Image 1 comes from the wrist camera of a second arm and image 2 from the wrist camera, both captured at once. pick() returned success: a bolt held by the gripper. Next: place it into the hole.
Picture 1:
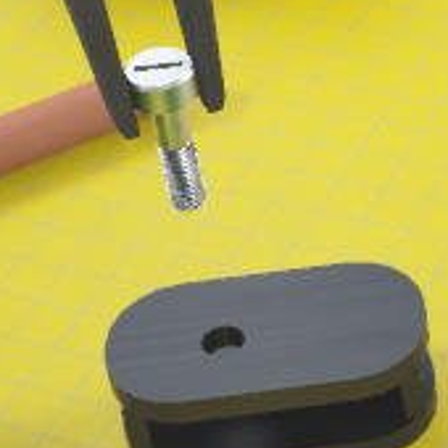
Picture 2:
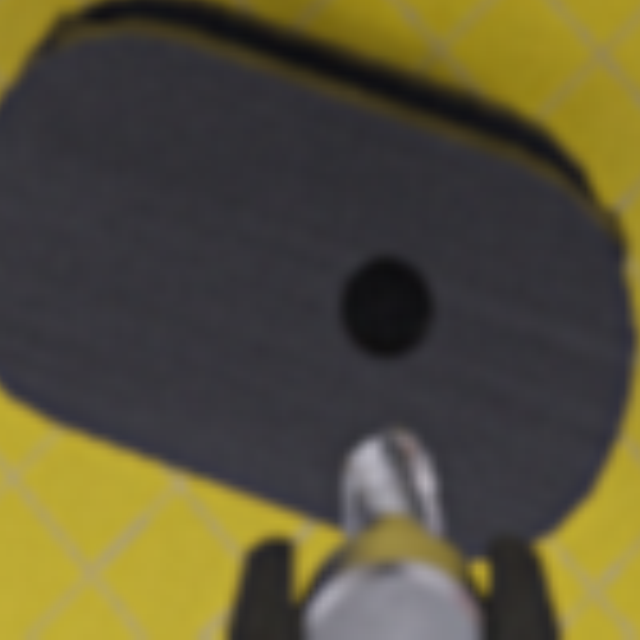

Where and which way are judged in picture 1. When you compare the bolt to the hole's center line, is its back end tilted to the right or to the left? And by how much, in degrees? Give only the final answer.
0 degrees
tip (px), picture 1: (189, 201)
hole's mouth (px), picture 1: (222, 341)
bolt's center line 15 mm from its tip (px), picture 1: (169, 116)
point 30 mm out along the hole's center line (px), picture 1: (187, 185)
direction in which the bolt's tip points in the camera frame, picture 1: [0.04, 0.76, 0.65]
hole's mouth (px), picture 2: (386, 307)
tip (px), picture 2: (390, 478)
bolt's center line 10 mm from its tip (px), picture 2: (391, 555)
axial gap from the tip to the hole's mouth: 26.4 mm
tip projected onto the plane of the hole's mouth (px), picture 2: (387, 321)
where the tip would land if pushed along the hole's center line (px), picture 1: (220, 337)
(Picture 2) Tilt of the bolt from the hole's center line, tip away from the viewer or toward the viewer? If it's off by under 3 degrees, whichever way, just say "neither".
neither
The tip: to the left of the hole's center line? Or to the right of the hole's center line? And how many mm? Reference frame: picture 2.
0.0 mm
